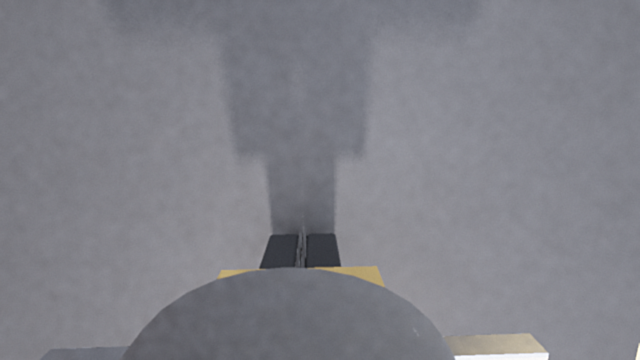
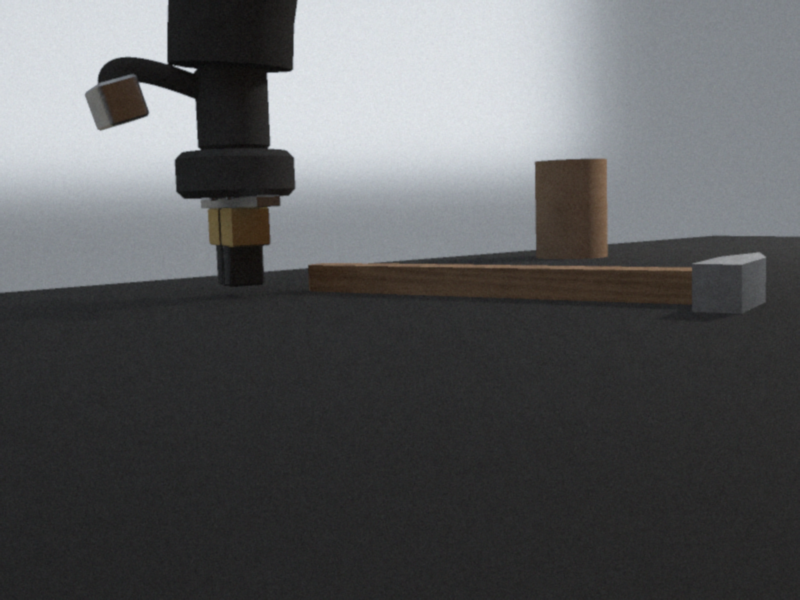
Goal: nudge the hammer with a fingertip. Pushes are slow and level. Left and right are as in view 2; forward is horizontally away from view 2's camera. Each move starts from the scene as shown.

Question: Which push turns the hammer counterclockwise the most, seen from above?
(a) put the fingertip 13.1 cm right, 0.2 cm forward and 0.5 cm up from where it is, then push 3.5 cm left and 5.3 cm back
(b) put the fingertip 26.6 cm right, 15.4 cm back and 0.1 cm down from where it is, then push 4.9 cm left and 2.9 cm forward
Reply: (a)

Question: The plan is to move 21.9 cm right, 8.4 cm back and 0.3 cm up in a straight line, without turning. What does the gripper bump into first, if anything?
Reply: The hammer

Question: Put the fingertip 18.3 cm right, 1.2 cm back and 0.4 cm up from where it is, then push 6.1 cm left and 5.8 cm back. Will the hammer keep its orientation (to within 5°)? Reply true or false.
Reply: false

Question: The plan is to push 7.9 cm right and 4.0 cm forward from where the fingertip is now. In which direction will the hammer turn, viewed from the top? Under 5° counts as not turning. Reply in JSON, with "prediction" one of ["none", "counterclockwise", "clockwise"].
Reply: {"prediction": "clockwise"}

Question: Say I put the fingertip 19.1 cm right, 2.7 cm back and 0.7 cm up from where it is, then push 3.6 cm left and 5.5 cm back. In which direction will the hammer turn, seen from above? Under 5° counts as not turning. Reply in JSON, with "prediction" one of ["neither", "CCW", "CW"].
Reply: {"prediction": "CCW"}

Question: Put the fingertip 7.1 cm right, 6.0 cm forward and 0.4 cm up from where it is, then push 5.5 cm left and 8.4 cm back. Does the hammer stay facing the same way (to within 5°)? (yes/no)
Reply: no

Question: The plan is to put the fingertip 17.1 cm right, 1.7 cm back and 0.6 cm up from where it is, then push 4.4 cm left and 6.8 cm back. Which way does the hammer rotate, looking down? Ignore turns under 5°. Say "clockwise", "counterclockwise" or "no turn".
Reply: counterclockwise
